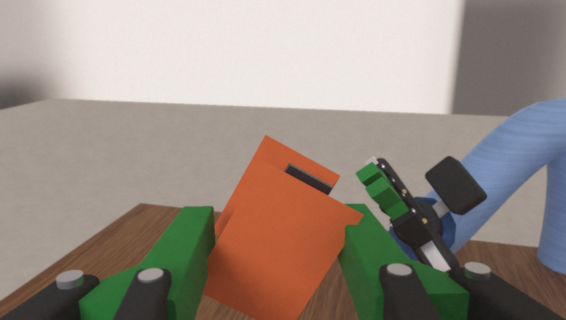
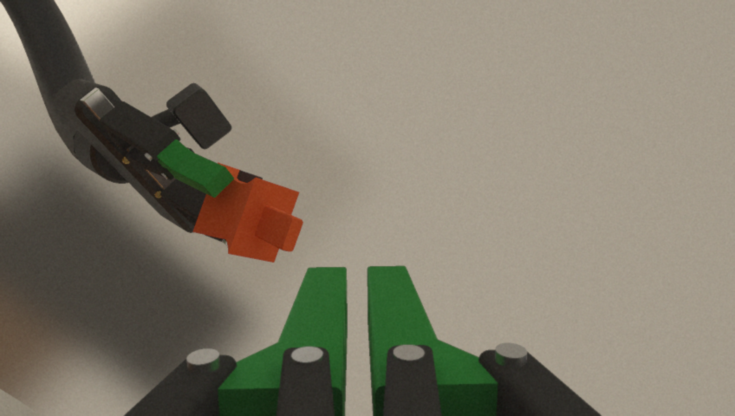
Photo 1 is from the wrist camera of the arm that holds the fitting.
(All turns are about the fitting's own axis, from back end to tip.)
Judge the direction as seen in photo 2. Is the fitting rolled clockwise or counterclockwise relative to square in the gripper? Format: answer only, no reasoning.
Counterclockwise
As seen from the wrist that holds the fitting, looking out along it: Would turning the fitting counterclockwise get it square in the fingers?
Yes
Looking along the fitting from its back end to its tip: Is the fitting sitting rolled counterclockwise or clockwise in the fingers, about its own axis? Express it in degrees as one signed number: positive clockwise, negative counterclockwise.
30
